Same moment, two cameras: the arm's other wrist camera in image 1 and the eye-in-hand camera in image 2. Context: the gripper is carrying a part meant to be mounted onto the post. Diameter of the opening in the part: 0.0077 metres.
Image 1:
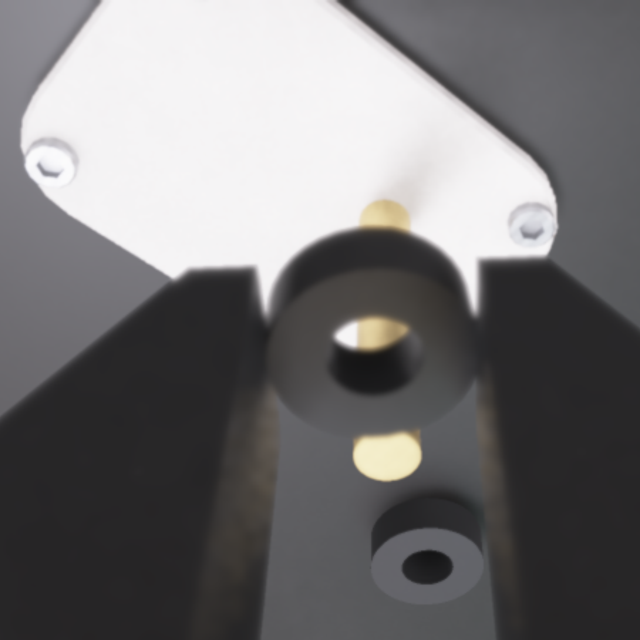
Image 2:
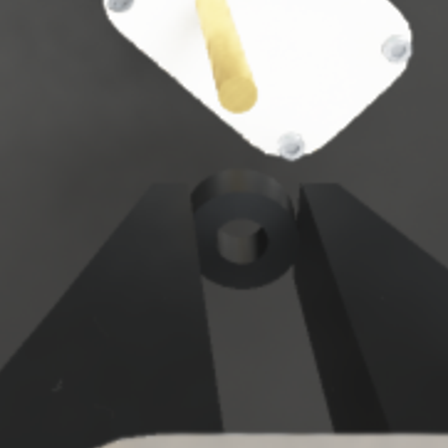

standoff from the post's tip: 2.8 mm

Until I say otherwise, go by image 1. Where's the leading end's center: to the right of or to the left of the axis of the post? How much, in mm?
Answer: left, 1.5 mm

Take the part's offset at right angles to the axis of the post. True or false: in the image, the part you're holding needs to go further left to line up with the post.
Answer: False
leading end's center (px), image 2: (239, 215)
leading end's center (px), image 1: (369, 310)

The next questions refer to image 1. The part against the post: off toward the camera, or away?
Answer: toward the camera

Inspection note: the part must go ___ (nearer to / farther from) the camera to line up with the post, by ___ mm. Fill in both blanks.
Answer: Farther from, 19.0 mm
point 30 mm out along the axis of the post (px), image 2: (271, 208)
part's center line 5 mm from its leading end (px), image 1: (374, 347)
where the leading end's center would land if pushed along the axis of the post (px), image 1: (369, 290)
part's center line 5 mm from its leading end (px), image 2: (241, 235)
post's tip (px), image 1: (387, 456)
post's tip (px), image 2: (238, 95)
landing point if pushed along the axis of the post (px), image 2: (236, 205)

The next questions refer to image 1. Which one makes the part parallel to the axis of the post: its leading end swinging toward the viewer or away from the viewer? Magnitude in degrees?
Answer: toward, 1°

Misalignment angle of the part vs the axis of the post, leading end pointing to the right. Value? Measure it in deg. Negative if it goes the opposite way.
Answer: -4
